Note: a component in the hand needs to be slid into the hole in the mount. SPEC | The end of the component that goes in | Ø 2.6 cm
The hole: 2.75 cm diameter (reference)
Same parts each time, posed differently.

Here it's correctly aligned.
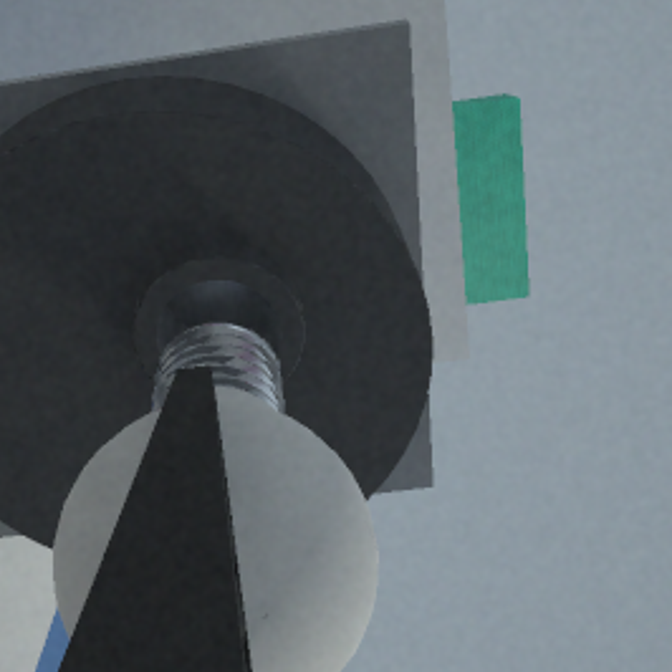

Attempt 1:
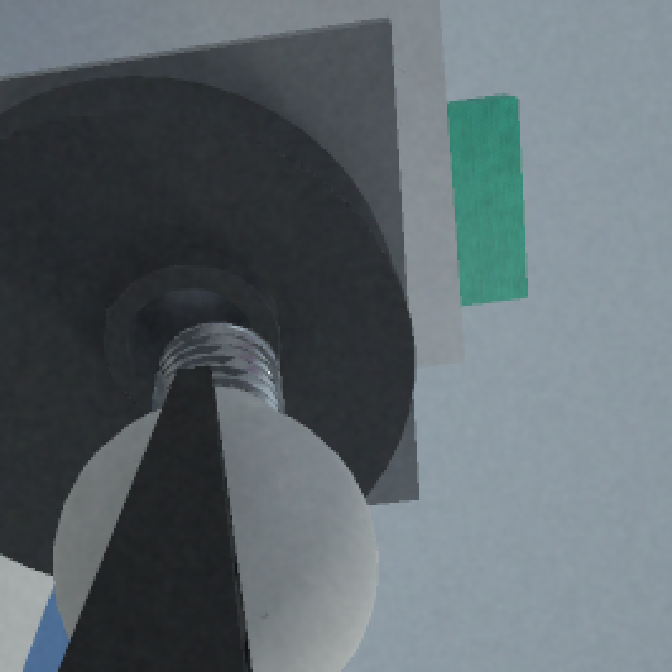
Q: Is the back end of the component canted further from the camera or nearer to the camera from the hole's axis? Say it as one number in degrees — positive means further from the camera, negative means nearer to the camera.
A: 0

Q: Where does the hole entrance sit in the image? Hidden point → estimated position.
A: [191, 347]

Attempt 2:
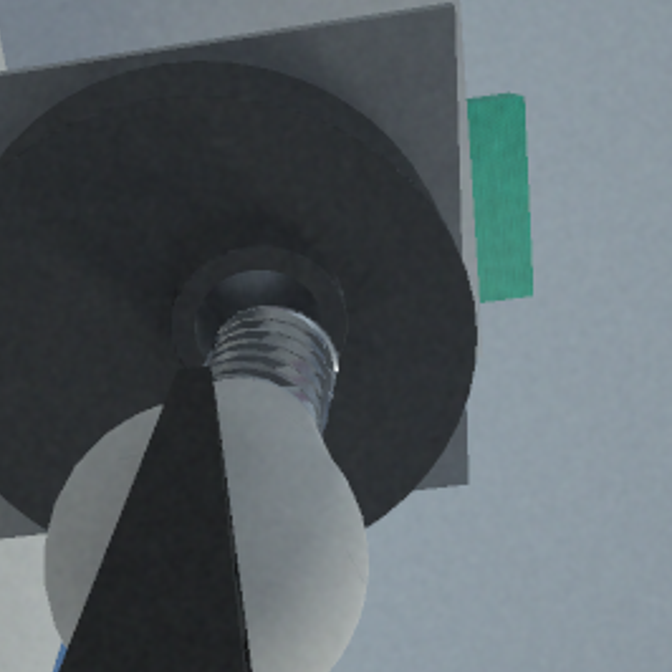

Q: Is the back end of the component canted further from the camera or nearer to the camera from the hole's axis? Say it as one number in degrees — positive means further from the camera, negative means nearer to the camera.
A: 4

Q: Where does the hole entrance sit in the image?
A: [259, 328]

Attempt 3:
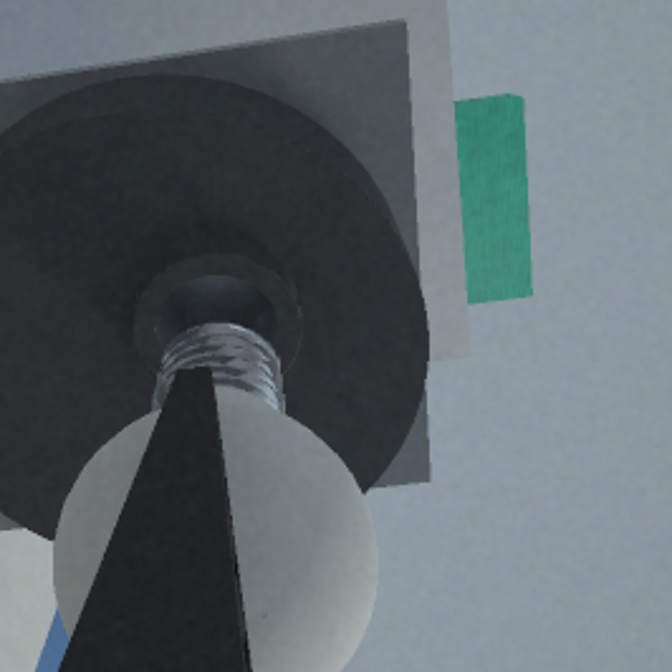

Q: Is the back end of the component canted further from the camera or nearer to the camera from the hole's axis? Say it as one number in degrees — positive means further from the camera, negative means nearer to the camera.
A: 0

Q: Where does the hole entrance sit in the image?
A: [217, 331]

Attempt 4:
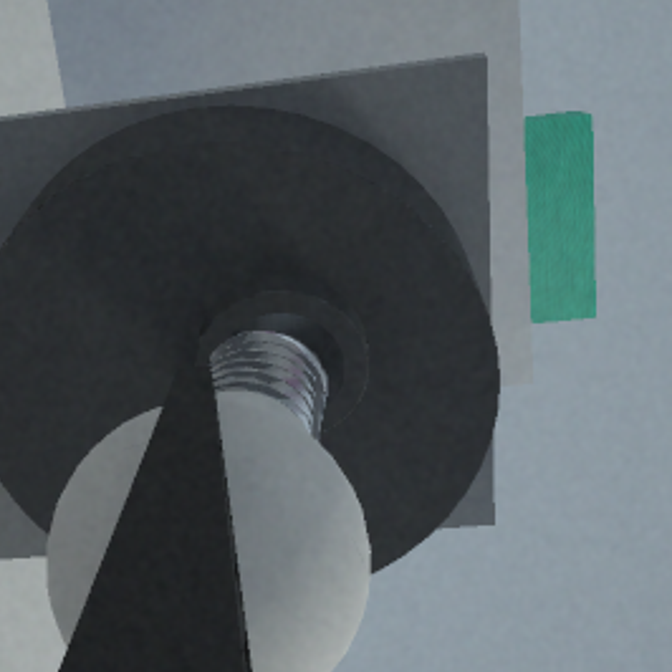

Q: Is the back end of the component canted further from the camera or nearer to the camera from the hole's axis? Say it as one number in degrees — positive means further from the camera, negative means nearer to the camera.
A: -1

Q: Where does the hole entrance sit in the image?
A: [281, 369]

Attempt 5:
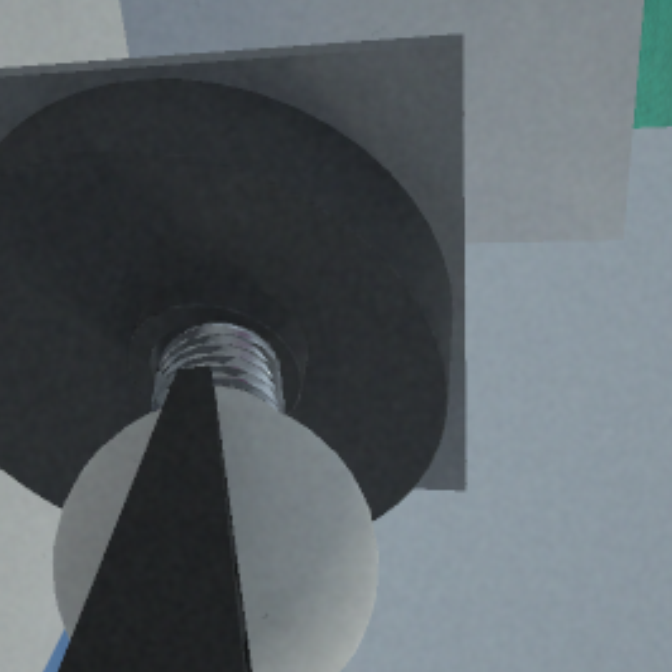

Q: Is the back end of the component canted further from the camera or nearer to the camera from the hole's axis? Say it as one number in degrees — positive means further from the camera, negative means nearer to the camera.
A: -16

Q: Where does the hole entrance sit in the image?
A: [213, 374]

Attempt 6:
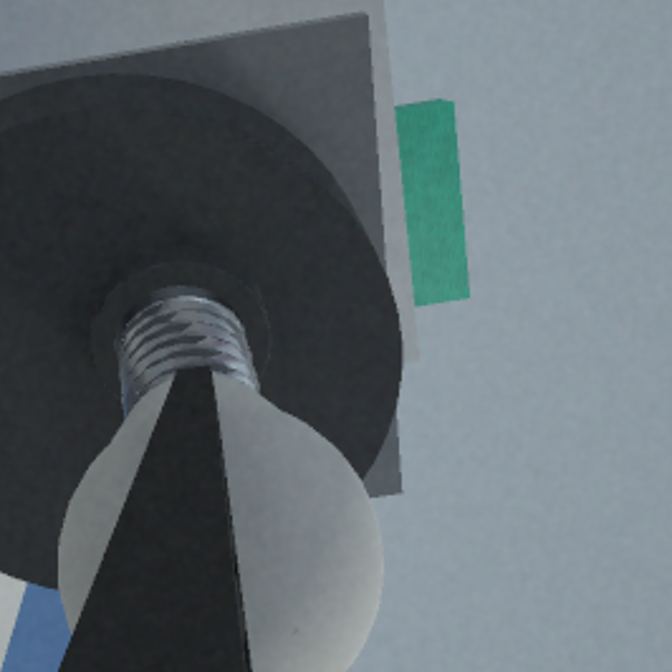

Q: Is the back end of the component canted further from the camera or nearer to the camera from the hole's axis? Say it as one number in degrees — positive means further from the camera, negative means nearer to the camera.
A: 8

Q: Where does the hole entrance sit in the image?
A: [181, 345]

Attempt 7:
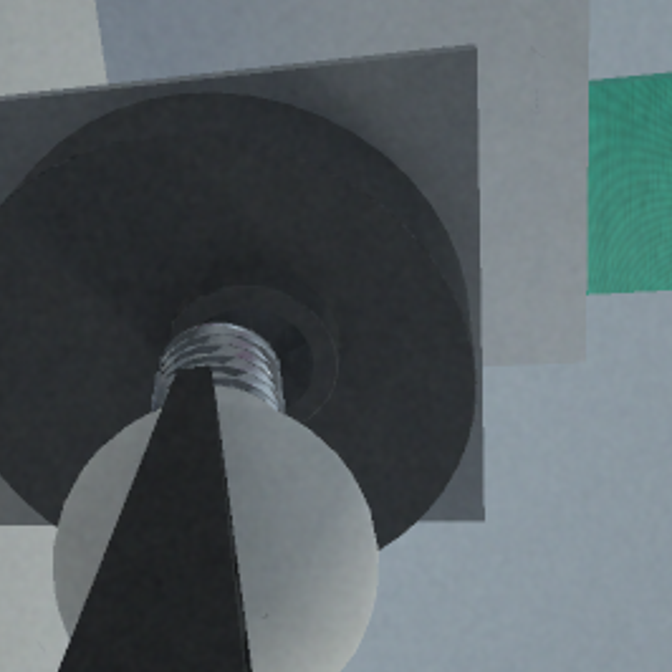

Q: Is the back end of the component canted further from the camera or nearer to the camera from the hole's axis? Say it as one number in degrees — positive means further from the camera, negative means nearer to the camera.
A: -4

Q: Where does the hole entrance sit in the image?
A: [250, 363]
